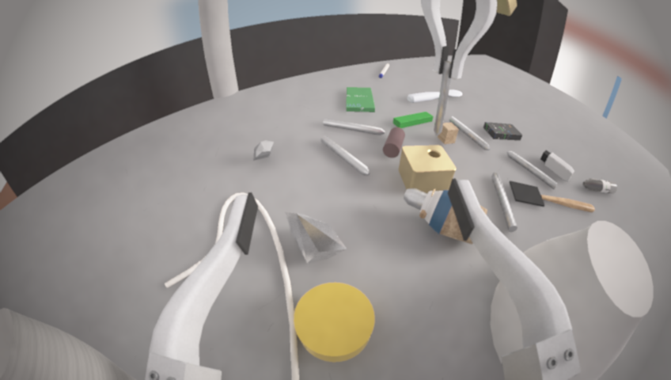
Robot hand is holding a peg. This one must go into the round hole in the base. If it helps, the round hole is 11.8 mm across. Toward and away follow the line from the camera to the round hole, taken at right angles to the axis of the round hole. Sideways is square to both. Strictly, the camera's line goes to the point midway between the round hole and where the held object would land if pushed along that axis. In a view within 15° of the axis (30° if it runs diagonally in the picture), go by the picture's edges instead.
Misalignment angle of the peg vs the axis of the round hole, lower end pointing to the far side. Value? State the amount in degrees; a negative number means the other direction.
-3
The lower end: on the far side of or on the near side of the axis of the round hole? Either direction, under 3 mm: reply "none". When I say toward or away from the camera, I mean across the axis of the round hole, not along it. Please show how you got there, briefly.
Lower end at (436, 135), round hole at (434, 153)
Gap along the axis ≈ 2.7 mm
Pushed straight in, it lands at (436, 137)
Its miss has a component of 16.3 px to the far side
Scale that way ≈ 0.5 px/mm
Offset = 16.3 / 0.5 = 32.6 mm
So: far side
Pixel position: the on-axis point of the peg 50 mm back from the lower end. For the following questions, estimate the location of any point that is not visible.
(444, 90)
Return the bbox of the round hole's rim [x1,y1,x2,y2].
[428, 150, 440, 157]
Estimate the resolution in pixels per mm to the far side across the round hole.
0.6
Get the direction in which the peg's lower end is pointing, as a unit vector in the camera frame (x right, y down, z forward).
[0.02, 0.77, 0.64]
